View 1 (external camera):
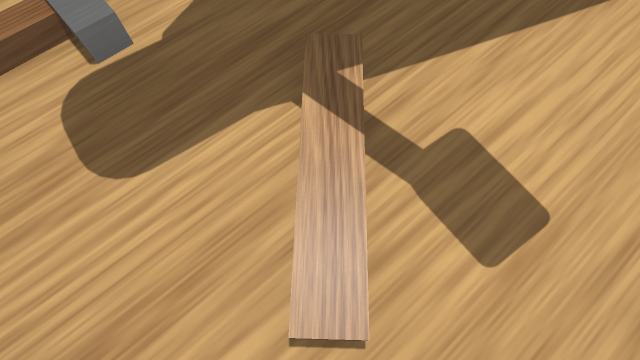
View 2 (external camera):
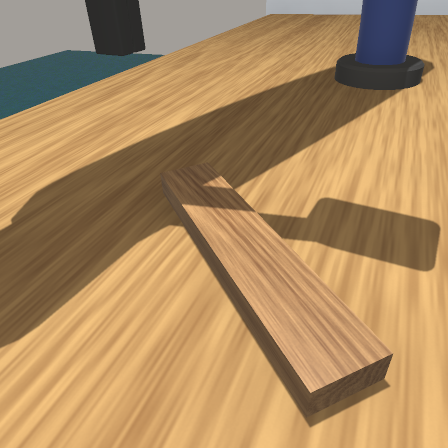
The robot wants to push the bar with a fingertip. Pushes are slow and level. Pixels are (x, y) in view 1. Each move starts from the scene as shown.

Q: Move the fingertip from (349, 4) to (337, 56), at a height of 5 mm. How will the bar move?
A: It slides along with almost no turn.

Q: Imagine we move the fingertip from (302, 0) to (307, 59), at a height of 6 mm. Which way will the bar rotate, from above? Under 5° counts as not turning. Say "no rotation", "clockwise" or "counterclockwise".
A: no rotation

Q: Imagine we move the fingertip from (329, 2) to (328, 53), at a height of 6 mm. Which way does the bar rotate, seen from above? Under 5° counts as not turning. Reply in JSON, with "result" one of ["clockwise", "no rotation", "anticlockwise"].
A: {"result": "no rotation"}

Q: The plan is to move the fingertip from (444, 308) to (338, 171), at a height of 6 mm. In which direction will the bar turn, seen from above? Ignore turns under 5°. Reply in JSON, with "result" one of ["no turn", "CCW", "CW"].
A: {"result": "CW"}

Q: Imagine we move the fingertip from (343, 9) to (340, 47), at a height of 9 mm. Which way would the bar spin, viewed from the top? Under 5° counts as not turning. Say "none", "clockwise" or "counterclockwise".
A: none
